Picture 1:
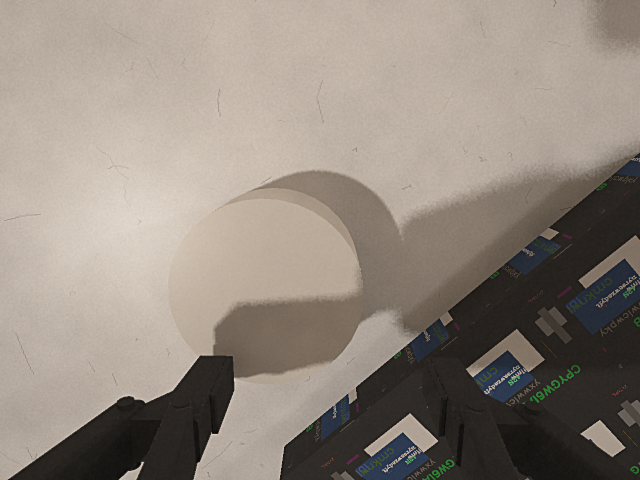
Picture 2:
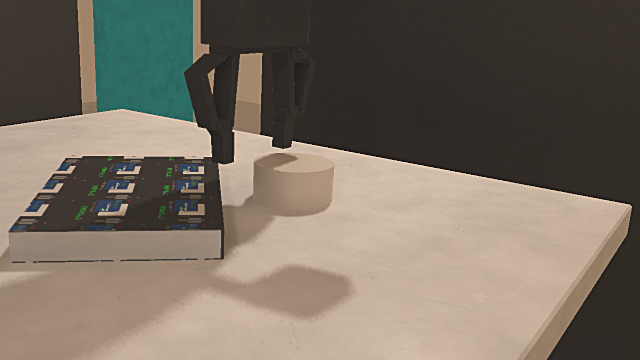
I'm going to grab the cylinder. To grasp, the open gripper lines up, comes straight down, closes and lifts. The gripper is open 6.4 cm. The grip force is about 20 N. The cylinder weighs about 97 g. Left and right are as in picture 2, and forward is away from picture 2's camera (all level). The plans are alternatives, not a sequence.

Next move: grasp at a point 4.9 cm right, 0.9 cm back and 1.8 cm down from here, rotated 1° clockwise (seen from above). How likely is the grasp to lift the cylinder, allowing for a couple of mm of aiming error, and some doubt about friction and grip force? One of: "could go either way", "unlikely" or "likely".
could go either way

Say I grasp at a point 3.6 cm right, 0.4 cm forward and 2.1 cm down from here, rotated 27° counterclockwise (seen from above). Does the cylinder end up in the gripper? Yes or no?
No

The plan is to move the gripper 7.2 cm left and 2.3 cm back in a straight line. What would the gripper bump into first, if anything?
Nothing

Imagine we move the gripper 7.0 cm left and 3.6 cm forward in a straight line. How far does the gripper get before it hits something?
All the way

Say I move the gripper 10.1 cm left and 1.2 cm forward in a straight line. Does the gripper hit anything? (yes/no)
no
